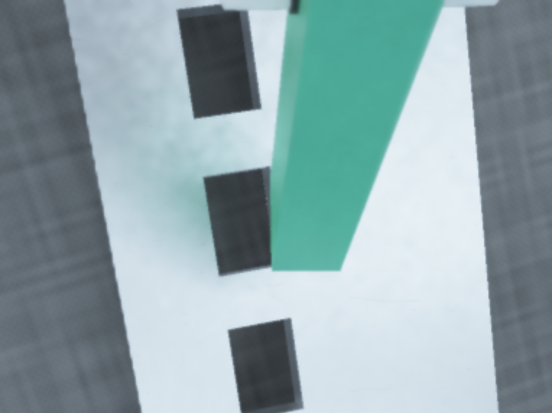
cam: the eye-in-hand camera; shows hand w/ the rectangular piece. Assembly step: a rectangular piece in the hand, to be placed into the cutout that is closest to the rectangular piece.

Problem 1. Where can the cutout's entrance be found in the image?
(244, 221)
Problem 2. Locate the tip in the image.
(304, 222)
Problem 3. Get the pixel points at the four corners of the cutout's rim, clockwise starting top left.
(202, 176), (269, 165), (283, 265), (218, 277)
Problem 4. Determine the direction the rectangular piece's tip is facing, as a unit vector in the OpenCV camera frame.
[0.03, 0.29, 0.96]
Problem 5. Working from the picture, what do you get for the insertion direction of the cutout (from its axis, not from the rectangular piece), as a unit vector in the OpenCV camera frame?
[-0.17, -0.16, 0.97]
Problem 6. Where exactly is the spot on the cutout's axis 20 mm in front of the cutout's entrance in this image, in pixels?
(265, 220)
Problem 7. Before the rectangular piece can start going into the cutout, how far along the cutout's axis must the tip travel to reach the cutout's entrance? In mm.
Can't tell exactly when looking along the axis: probably 21 to 39 mm. A look from the side would settle it.
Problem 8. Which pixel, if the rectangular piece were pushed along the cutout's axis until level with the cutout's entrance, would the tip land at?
(267, 224)
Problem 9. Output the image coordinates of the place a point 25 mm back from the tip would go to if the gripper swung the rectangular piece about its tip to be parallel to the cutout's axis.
(350, 221)
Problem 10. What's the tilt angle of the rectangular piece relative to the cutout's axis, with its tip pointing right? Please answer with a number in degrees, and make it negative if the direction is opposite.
+11
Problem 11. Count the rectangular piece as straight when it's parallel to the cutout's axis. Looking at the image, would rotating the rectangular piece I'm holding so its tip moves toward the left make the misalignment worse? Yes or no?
No
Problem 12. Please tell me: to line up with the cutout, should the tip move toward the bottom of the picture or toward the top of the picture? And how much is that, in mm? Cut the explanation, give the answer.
0.5 mm up
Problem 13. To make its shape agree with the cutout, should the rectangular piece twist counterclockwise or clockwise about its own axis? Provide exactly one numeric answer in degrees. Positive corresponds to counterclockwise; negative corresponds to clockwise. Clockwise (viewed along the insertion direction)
+12
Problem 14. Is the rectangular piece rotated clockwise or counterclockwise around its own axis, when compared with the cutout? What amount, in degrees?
12 degrees clockwise
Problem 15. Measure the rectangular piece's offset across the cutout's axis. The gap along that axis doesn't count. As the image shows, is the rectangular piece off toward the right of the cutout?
Yes
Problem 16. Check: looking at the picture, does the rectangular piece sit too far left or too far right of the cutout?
Too far right
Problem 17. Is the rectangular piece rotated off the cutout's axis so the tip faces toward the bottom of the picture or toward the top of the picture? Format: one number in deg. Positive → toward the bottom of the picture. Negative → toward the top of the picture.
+26
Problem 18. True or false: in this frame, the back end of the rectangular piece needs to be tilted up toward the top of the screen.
False
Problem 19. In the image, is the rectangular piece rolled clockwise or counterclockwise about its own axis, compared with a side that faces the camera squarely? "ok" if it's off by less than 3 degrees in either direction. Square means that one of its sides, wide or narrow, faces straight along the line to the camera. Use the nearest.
counterclockwise
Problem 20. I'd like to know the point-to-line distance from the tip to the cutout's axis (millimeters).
5.8
